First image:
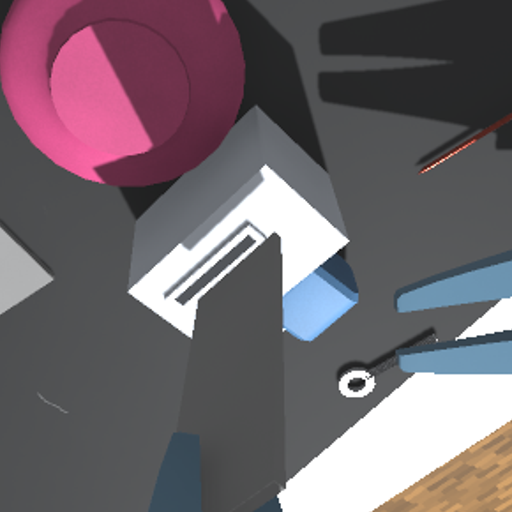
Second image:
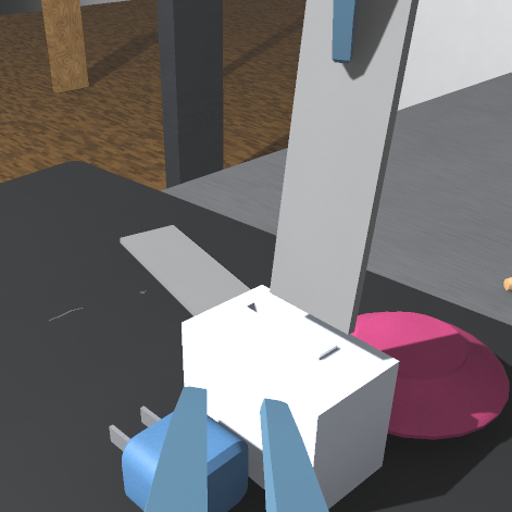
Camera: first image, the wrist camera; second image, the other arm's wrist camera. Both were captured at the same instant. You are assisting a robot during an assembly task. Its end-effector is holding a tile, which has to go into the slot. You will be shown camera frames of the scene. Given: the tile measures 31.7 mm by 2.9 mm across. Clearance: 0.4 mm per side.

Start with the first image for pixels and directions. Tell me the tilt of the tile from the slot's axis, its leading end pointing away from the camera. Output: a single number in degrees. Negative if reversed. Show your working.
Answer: If it were straight, the tile would be seen about 34° from end-on
It's seen about 29° from end-on
Its tail end leans 34 - 29 = 5° nearer to the camera, so its leading end points further from the camera
Answer: 5
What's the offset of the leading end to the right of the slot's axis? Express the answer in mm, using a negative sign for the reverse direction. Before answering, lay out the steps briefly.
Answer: Leading end at [238, 269], slot at [214, 271]
Gap along the axis ≈ 9.8 mm
Pushed straight in, it lands at [237, 251]
Its miss has a component of 23.7 px to the right
Scale that way ≈ 3.32 px/mm
Offset = 23.7 / 3.32 = 7.1 mm
Answer: 7.1
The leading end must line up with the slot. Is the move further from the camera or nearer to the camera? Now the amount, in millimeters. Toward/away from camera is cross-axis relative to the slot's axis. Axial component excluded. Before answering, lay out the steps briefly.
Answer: The first image: leading end at [238, 269], slot at [214, 271]
The second image: leading end at [310, 311], slot at [285, 324]
Let g be the gap along the axis, d the offset away from the first image's camera, and s the offset to the right in the first image
s ≈ 7.2 mm
In the first image it looks -0.3 mm out along the axis: 0.56 g + 0.83 d - 0.02 s = -0.3
In the second image it looks 4.4 mm out along the axis: 0.83 g - 0.05 d - 0.56 s = 4.4
Solving: g = 9.8 mm, d = -6.8 mm
Answer: further, 6.8 mm
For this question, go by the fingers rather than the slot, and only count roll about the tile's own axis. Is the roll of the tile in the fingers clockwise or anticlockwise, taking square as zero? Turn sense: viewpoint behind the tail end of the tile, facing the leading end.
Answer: clockwise
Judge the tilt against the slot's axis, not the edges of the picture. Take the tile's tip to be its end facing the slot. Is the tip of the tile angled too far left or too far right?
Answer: Too far right
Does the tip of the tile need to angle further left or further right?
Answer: Further left
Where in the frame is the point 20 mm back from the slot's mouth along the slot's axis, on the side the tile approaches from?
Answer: [216, 310]
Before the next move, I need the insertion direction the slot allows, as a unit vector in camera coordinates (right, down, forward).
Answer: [-0.04, -0.60, 0.80]
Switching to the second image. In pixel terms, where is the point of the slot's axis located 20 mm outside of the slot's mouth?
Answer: [287, 270]
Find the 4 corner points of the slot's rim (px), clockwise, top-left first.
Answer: [246, 306], [254, 302], [327, 345], [318, 349]
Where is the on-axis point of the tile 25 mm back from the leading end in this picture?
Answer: [322, 235]
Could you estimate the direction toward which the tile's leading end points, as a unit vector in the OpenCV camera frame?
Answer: [-0.10, 0.89, 0.44]
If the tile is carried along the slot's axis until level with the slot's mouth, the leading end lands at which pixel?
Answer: [308, 338]
